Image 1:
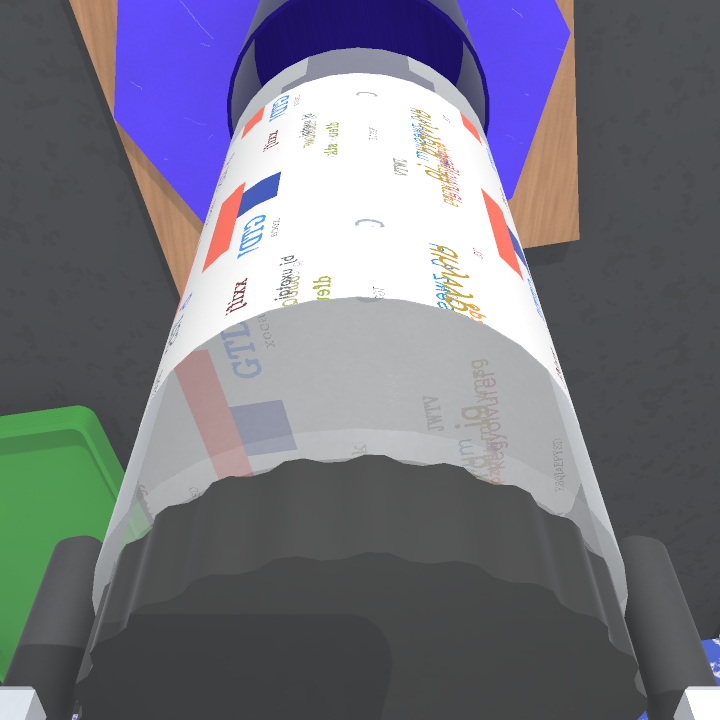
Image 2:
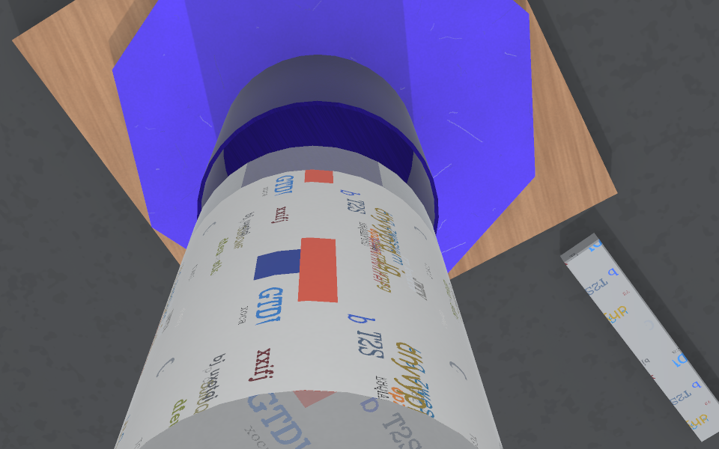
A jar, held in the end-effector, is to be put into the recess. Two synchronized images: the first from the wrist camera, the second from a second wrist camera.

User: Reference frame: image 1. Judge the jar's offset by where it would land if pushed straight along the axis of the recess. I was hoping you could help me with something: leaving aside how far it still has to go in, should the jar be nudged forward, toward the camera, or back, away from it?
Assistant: forward
